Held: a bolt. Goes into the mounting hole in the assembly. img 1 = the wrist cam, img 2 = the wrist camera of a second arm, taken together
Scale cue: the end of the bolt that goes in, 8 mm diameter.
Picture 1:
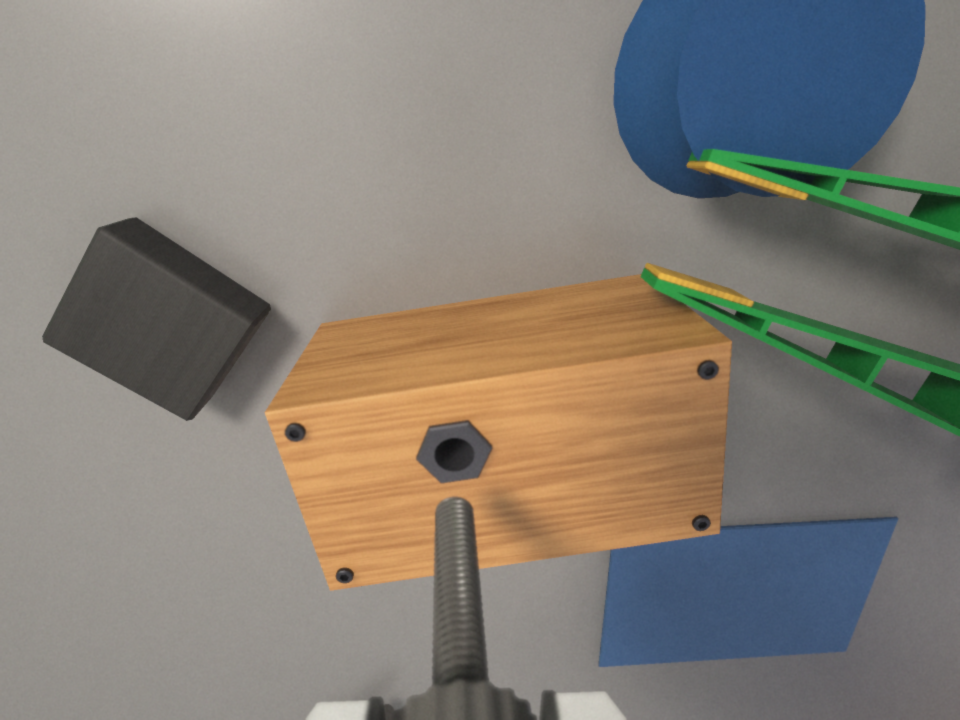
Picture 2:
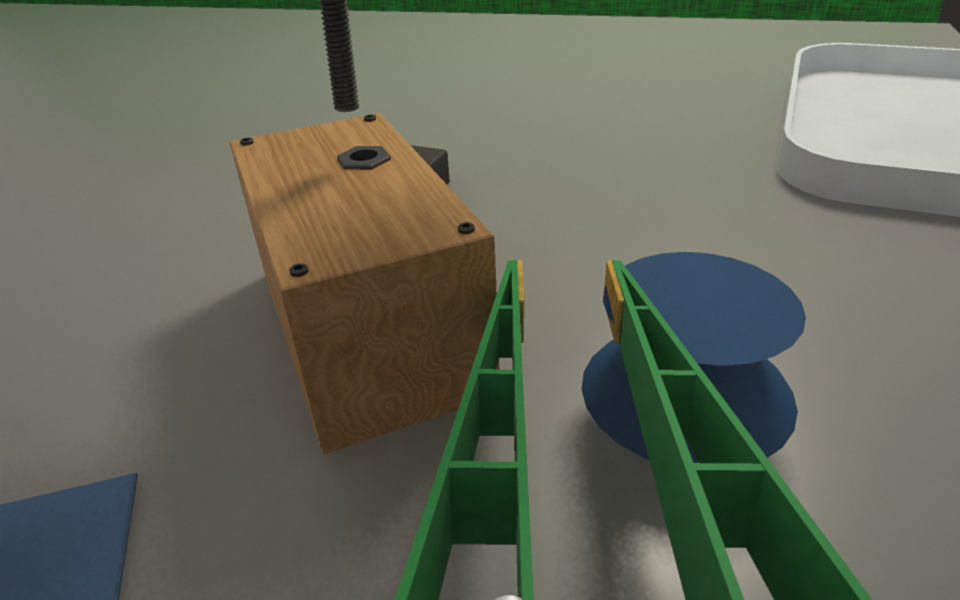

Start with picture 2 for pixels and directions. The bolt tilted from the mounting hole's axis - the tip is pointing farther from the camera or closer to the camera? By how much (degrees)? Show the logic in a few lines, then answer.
Tip at [346, 107]
20 mm back along its center line: [338, 40]
If it were straight, that would be at [335, 39]
The difference has a component of 0.3 px closer to the camera
At about 0.88 px/mm, that's 0.3 / 0.88 = 0.3 mm
Its rear end leans asin(0.3 / 20) = 1° that way, so its tip points farther from the camera
Answer: 1° farther

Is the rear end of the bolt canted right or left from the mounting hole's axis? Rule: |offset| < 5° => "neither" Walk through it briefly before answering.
Tip at [346, 107]
20 mm back along its center line: [338, 40]
If it were straight, that would be at [335, 39]
The difference has a component of 2.4 px right
At about 3.53 px/mm, that's 2.4 / 3.53 = 0.7 mm
Its rear end leans asin(0.7 / 20) = 2° that way, so its tip points left
Answer: neither
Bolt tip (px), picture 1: [454, 511]
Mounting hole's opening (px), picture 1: [454, 454]
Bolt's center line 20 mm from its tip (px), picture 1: [457, 589]
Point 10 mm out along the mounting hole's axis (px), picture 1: [454, 482]
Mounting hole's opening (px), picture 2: [363, 155]
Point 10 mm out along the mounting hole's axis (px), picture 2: [358, 124]
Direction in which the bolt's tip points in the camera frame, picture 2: [0.01, 0.81, 0.58]
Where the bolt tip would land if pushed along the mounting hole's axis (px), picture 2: [354, 156]
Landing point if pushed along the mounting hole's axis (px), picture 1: [453, 465]
